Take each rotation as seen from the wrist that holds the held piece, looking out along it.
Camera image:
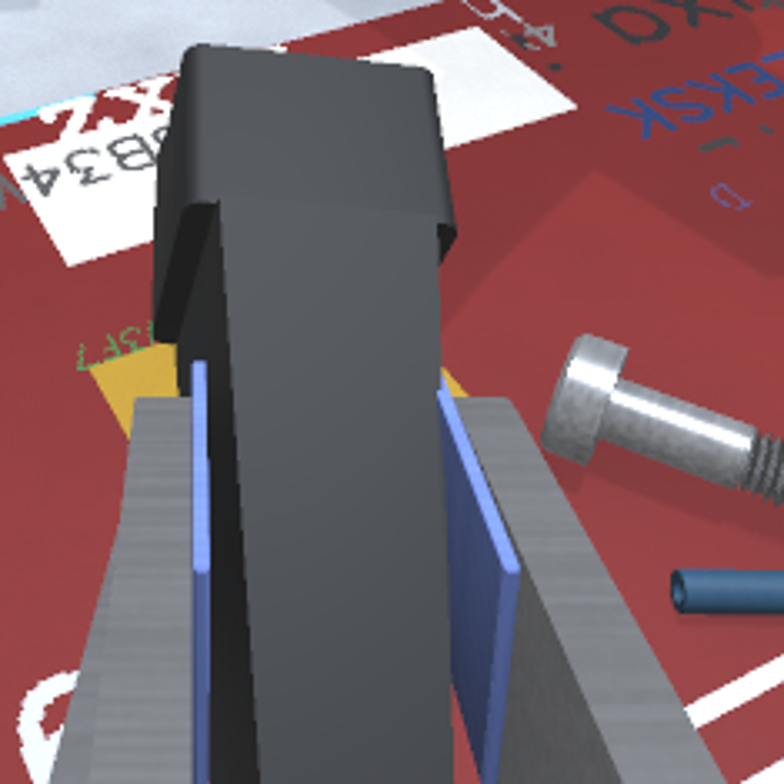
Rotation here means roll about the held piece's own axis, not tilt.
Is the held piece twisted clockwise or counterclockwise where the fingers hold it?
clockwise
